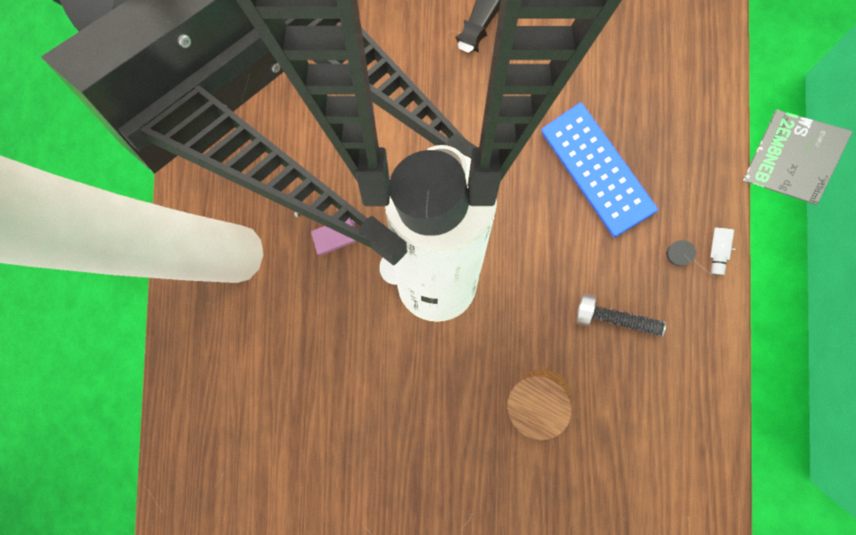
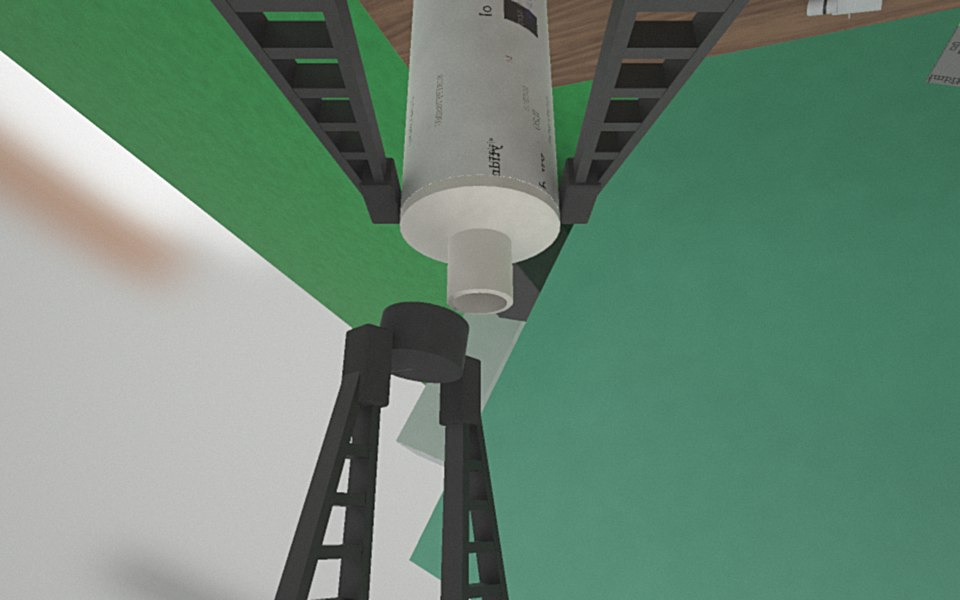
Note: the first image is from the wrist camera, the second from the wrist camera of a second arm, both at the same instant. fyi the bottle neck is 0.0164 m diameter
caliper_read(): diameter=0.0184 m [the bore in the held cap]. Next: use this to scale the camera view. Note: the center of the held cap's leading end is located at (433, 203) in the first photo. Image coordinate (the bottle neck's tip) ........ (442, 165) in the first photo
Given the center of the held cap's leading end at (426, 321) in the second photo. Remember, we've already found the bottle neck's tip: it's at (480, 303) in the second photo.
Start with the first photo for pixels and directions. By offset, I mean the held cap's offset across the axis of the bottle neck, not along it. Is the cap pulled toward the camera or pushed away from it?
pulled
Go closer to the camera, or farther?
Farther.
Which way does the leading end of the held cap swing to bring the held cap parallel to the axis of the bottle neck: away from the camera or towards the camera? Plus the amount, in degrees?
3 deg towards
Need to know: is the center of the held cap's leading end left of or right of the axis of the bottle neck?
Left
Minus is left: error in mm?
-3 mm
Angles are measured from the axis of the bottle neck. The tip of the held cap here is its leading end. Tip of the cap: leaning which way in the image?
Right
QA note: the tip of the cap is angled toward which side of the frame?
Right
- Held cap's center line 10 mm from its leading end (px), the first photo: (428, 187)
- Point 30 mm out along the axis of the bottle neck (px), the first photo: (444, 101)
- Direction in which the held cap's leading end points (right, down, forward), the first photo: [0.15, 0.35, 0.92]
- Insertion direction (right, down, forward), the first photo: [0.00, 0.39, 0.92]
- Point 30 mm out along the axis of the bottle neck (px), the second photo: (480, 426)
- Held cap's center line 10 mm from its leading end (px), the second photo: (419, 357)
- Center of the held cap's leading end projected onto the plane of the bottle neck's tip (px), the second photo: (426, 314)
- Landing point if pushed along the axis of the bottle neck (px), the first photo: (433, 206)
